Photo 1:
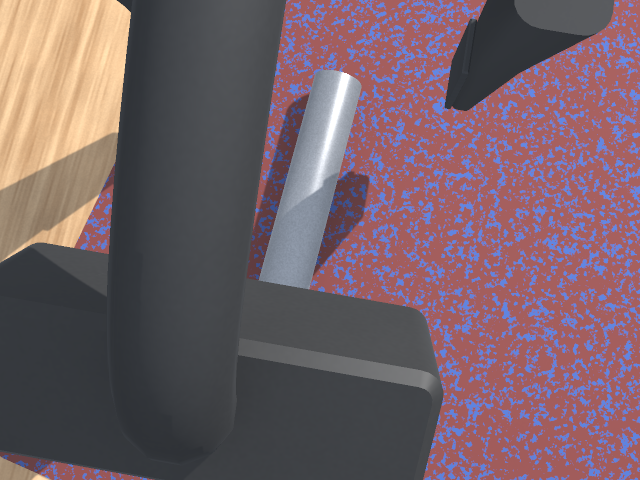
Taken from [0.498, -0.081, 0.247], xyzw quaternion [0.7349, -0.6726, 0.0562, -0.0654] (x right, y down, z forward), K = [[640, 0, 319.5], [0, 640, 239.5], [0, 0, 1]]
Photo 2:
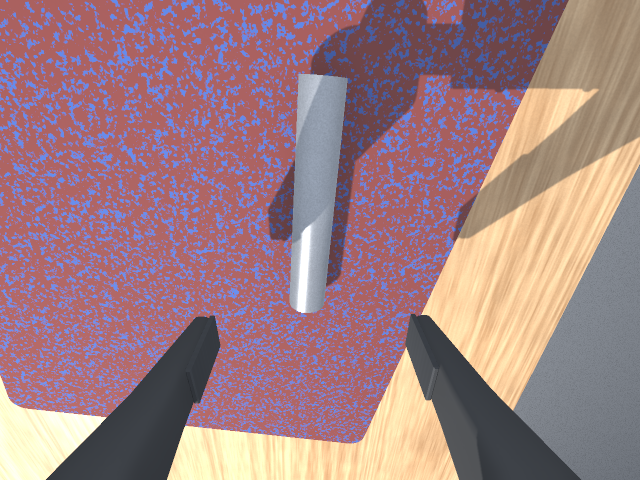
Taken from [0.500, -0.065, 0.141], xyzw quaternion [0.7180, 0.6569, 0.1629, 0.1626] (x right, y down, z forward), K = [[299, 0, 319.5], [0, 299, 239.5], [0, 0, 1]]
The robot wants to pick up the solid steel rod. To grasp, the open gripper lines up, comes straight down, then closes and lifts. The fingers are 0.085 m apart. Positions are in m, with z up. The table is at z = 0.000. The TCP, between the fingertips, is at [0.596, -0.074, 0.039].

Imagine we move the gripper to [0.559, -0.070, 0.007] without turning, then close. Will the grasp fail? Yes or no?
No
